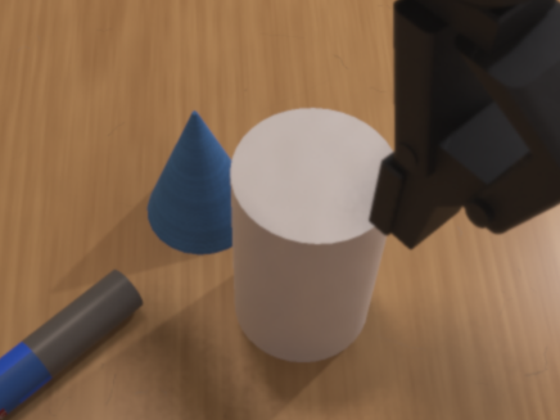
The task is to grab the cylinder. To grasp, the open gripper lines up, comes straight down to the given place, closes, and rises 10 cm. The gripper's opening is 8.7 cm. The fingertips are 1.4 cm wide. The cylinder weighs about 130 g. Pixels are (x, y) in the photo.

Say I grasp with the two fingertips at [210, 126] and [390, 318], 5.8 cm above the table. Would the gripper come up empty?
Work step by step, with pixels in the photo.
Way in: clear.
The fingers overlap it by 1.8 cm from their tips.
Width at the pads: 4.7 cm
Once gripped, the pads press on it head-on.
Weight: about 130 g
Center of mass: [307, 244], 0.6 cm horizontally from the middle of where it's gripped
The pads can hold that.
Answer: No.
